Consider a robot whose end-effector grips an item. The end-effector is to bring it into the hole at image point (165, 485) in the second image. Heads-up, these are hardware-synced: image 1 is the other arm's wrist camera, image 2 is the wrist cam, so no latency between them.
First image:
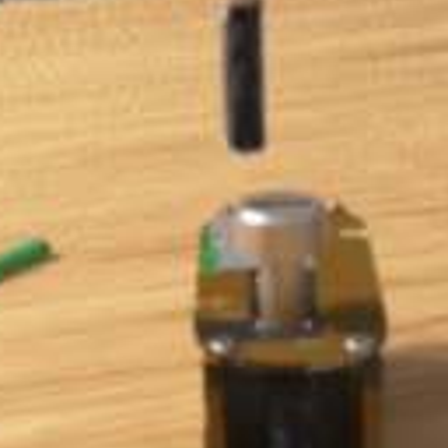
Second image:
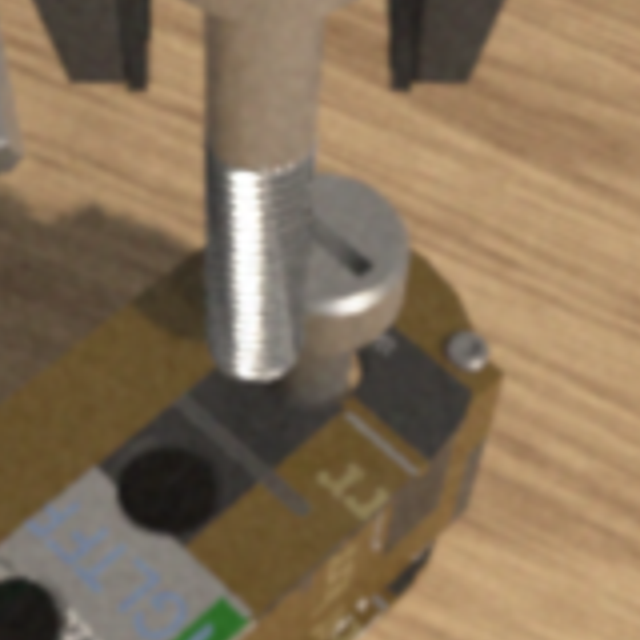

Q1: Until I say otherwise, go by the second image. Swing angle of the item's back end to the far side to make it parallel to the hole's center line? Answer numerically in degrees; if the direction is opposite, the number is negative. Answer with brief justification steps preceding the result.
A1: Tip at [254, 341]
30 mm back along its center line: [262, 90]
If it were straight, that would be at [265, 96]
The difference has a component of 5.8 px to the far side
At about 11.85 px/mm, that's 5.8 / 11.85 = 0.5 mm
Its back end leans asin(0.5 / 30) = 1° that way, so its tip points to the near side
So: -1

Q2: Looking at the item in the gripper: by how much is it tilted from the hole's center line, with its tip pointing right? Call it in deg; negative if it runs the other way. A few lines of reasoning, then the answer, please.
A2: Tip at [254, 341]
30 mm back along its center line: [262, 90]
If it were straight, that would be at [265, 96]
The difference has a component of 3.4 px left
At about 15.13 px/mm, that's 3.4 / 15.13 = 0.2 mm
Its back end leans asin(0.2 / 30) = 0° that way
So: 0
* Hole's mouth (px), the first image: [281, 275]
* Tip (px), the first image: [244, 148]
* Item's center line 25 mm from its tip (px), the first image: [241, 7]
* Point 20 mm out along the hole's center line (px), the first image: [277, 169]
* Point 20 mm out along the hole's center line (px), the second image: [161, 372]
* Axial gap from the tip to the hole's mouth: 25.7 mm
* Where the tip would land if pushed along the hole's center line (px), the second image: [247, 491]
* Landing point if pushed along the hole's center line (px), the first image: [249, 286]

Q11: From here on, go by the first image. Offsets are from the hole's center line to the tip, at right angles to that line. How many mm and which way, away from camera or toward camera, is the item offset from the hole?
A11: 5.0 mm toward the camera.

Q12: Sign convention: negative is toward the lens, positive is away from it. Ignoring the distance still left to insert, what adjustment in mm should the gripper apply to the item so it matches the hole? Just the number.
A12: 5.0
